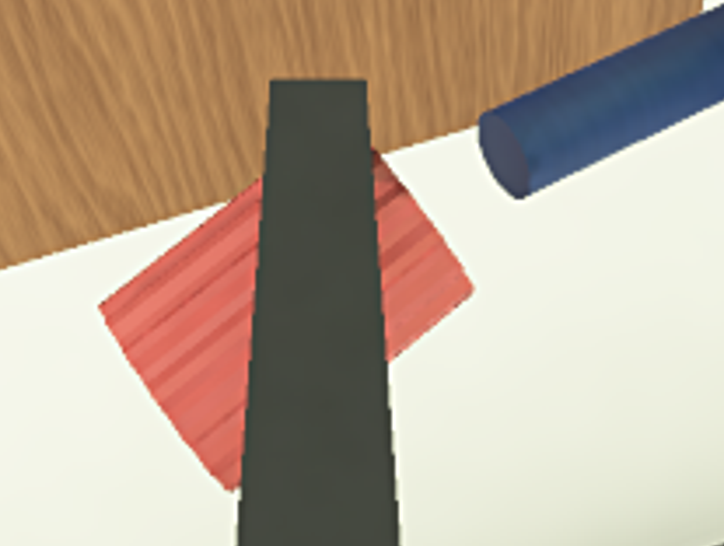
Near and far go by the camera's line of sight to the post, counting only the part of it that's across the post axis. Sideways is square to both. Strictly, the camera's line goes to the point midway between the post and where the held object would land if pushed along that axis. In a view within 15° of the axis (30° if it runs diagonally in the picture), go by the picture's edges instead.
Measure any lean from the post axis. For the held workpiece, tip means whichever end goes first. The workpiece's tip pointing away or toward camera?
toward

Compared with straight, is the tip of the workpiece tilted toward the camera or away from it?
The tip is tilted 17° toward the camera.

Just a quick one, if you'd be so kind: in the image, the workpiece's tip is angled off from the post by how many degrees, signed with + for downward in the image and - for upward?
-13°

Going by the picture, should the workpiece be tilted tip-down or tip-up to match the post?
tip-down
